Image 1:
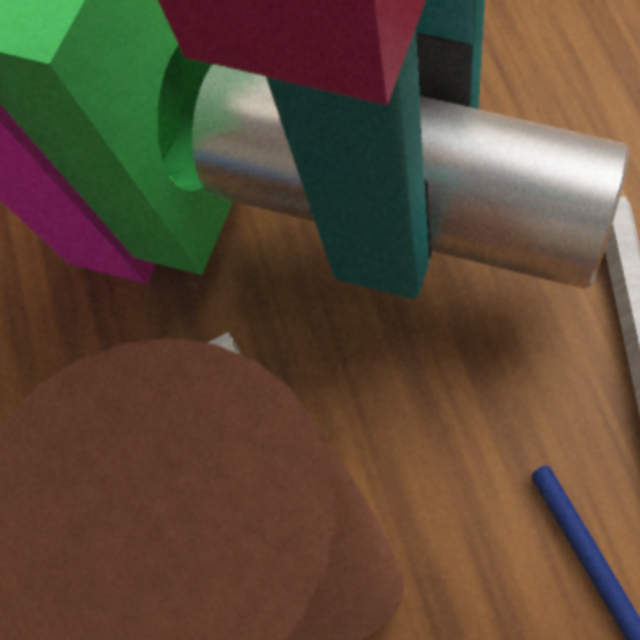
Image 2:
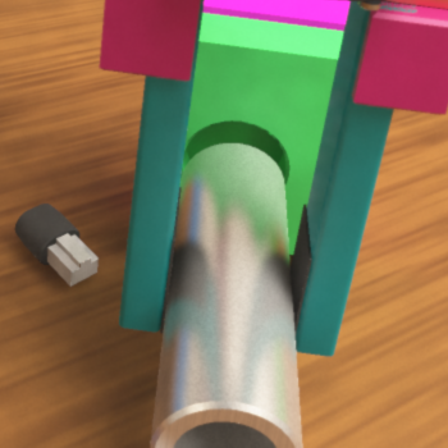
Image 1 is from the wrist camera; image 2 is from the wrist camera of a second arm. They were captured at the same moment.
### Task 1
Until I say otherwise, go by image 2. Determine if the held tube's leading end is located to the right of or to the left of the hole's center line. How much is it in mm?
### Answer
left, 0.4 mm
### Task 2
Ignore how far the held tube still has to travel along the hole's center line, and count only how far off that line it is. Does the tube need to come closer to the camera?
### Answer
Yes.
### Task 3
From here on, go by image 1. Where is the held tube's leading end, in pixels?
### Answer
(227, 127)
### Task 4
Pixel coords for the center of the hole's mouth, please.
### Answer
(199, 114)
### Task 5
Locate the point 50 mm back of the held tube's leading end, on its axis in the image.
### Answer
(411, 172)
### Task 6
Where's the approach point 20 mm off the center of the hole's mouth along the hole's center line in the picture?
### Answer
(272, 131)
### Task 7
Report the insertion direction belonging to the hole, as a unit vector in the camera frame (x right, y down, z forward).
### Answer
[-0.96, -0.26, 0.08]
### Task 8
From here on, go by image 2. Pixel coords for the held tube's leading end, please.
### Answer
(232, 186)
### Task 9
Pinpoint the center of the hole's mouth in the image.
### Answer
(234, 167)
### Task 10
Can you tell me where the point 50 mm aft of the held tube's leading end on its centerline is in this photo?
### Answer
(229, 295)
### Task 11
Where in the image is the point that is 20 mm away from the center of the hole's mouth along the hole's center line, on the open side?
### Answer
(233, 204)
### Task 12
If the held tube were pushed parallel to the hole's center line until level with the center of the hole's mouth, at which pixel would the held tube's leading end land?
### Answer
(232, 174)
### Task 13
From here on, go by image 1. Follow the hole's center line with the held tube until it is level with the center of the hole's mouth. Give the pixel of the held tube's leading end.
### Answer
(202, 121)
